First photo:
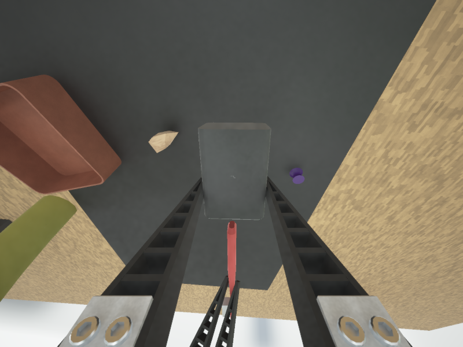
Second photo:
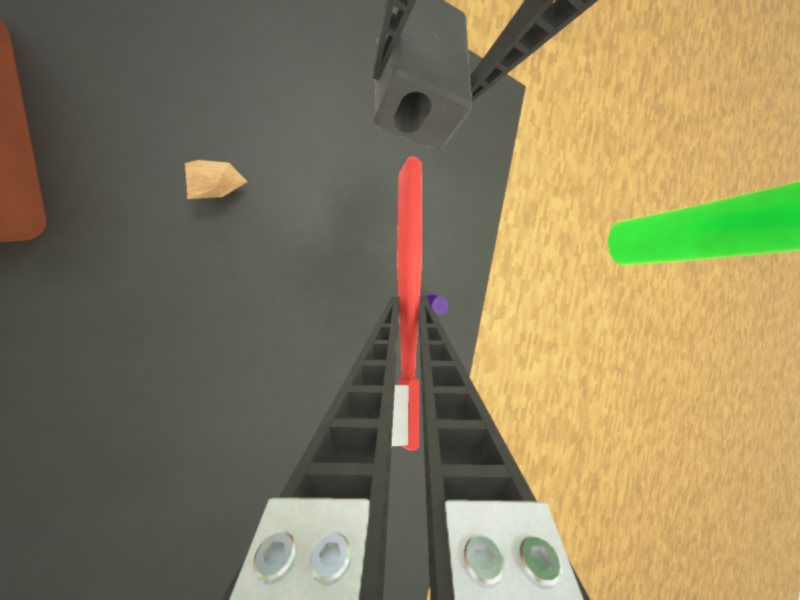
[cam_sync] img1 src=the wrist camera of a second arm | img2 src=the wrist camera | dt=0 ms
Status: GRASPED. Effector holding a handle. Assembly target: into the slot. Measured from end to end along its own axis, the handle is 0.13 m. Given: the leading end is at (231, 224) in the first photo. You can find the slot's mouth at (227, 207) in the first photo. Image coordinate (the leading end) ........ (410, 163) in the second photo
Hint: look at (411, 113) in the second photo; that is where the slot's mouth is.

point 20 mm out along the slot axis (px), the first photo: (228, 227)
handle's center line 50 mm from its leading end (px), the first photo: (232, 265)
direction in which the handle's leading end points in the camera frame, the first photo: [0.00, -0.92, -0.39]
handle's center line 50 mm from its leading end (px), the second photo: (409, 255)
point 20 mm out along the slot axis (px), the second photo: (411, 147)
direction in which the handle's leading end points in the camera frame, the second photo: [0.01, -0.96, 0.27]
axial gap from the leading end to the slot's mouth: 23 mm
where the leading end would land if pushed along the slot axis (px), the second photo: (410, 127)
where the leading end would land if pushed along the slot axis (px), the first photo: (231, 202)
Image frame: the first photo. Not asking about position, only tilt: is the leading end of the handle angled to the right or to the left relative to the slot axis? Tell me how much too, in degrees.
0.0°
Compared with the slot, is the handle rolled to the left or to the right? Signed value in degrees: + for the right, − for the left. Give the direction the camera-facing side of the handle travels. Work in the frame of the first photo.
0.0
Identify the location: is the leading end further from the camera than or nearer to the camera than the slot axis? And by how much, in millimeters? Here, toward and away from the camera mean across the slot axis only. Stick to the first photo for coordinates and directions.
further, 7 mm
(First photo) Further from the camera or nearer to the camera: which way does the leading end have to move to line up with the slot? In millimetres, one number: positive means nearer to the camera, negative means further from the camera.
7
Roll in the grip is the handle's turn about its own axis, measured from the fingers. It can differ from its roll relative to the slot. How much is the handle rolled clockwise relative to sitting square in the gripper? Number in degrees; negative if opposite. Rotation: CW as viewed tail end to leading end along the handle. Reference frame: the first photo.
24.6
